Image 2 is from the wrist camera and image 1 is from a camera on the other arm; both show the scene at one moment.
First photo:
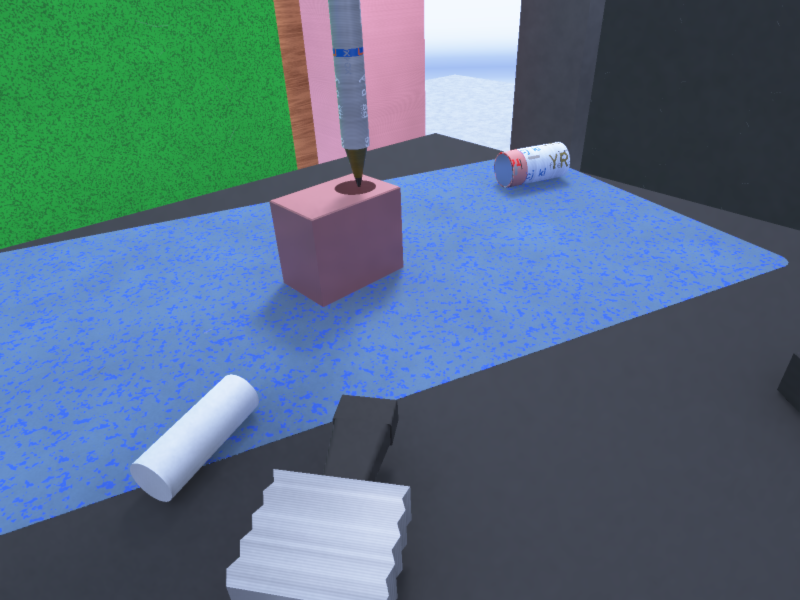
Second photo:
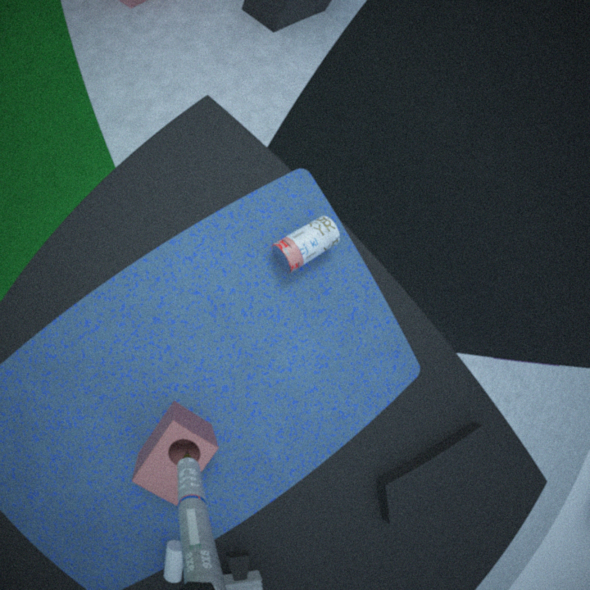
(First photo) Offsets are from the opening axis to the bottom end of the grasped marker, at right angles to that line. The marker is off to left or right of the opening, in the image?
Right
